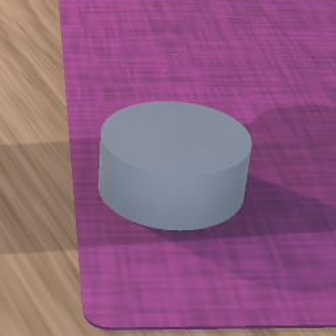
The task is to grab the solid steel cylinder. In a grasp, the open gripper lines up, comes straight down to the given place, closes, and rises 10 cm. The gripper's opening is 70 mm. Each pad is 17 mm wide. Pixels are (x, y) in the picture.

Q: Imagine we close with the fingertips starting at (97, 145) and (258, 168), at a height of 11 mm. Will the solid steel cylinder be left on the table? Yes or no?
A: No
